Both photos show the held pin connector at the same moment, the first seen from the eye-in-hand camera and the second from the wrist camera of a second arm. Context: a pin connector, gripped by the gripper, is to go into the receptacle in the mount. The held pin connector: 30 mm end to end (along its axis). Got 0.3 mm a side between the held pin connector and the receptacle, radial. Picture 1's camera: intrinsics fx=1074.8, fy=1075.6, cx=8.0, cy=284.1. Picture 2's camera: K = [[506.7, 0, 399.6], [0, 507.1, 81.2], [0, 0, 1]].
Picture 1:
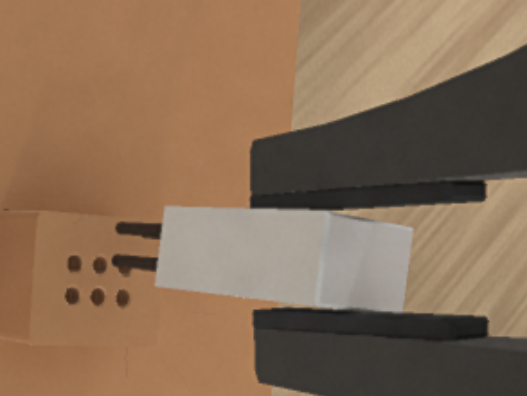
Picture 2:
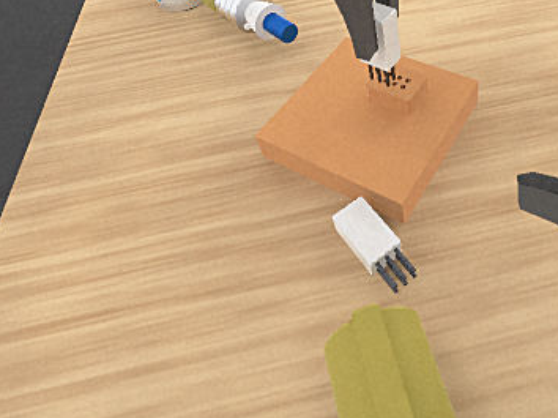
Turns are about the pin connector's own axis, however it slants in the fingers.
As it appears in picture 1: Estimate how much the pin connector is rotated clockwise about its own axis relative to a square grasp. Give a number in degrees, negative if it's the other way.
8

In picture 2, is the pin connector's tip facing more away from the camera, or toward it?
away

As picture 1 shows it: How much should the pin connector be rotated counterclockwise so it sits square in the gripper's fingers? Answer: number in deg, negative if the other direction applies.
8

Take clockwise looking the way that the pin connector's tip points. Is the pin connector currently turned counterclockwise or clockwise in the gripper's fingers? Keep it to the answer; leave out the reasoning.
clockwise

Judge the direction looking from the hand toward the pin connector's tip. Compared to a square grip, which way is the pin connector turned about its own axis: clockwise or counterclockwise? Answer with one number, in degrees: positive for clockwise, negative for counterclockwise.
8
